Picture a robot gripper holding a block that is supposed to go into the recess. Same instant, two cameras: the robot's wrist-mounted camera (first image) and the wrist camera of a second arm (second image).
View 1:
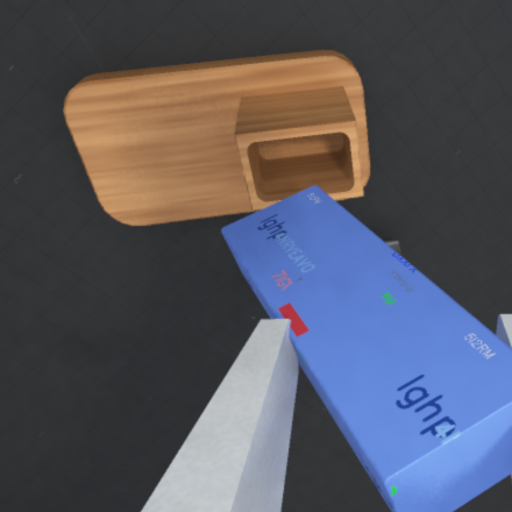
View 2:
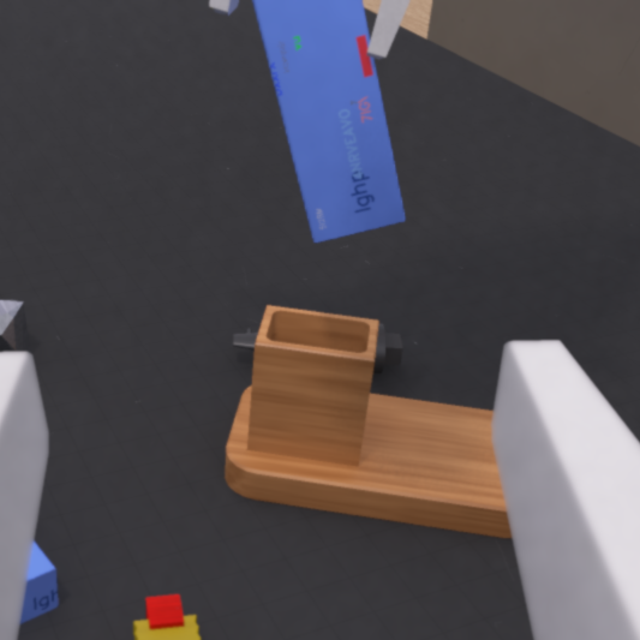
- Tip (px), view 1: (280, 230)
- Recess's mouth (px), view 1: (302, 167)
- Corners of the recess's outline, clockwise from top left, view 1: (244, 143), (348, 130), (355, 190), (258, 202)
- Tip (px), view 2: (357, 221)
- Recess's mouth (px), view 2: (318, 331)
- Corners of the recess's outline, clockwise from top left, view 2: (273, 309), (370, 322), (366, 354), (264, 340)
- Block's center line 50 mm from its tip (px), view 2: (311, 20)
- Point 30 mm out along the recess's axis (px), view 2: (330, 227)
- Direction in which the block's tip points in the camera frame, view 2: [0.25, 0.82, 0.52]
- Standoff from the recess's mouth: 0.032 m
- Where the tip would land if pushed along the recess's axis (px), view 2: (342, 332)
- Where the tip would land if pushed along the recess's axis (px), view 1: (279, 174)
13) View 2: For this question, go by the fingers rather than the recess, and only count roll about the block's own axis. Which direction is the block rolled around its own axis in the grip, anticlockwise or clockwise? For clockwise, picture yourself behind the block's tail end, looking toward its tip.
Anticlockwise
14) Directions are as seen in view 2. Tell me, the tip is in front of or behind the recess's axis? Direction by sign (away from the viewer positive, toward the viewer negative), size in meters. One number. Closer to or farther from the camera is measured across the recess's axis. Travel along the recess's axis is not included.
0.001
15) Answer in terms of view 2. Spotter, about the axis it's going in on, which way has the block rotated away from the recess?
Counterclockwise
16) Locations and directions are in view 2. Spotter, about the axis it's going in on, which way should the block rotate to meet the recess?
Clockwise
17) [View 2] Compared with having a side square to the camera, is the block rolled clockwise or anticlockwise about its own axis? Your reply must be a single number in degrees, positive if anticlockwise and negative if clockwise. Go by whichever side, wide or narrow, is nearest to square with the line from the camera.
1
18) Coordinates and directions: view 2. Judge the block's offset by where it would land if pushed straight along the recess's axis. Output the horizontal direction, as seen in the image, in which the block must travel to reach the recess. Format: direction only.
left
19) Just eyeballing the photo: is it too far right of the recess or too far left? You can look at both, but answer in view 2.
It's too far right.
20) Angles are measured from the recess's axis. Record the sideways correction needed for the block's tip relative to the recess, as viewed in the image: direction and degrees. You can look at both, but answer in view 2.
Left, 18°
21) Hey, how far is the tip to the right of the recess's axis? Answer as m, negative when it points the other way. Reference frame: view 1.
-0.006
